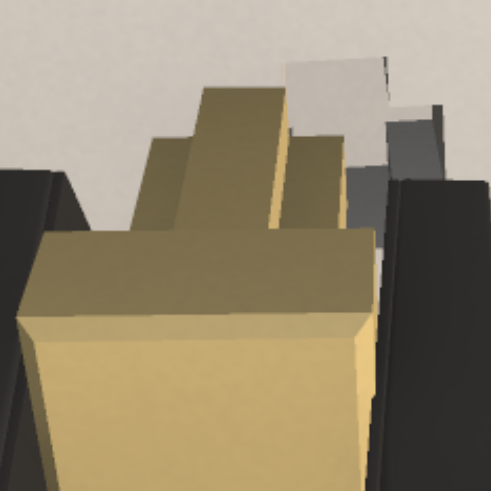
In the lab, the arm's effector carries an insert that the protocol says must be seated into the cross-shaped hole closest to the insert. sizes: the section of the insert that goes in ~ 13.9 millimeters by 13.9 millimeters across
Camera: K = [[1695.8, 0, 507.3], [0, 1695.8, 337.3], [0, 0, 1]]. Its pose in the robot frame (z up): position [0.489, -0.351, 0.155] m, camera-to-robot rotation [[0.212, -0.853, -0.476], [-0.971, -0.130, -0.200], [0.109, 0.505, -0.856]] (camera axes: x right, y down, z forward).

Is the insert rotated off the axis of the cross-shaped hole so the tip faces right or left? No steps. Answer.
right
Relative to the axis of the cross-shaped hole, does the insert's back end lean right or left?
left
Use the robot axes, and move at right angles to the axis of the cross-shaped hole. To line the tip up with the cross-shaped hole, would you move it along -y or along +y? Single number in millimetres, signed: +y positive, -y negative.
-6.6
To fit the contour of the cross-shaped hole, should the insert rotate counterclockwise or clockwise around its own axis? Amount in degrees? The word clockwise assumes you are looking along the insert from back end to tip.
1.6° counterclockwise
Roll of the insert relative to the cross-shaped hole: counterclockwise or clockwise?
clockwise
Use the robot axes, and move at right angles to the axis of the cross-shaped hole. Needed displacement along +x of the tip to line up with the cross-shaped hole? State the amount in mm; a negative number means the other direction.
1.0
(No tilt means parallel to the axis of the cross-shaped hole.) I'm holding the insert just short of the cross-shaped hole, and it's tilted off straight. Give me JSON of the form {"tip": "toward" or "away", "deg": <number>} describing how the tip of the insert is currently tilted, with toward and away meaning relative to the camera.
{"tip": "toward", "deg": 4.9}
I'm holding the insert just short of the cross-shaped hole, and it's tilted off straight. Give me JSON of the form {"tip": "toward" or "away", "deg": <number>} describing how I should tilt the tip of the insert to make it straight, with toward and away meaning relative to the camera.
{"tip": "away", "deg": 4.9}
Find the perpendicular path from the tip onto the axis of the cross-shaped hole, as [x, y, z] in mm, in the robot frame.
[1.0, -6.6, 0.0]
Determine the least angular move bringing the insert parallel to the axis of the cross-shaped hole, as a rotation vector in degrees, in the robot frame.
[2, 5, 0]
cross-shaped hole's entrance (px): (340, 158)
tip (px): (251, 171)
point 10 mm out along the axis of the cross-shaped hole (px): (344, 216)
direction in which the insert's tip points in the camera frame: [-0.05, -0.58, 0.82]
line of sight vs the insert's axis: 30.0°
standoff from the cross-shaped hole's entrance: 2.6 mm
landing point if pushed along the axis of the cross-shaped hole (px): (252, 156)
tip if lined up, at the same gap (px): (341, 172)
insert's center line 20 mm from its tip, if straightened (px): (245, 302)
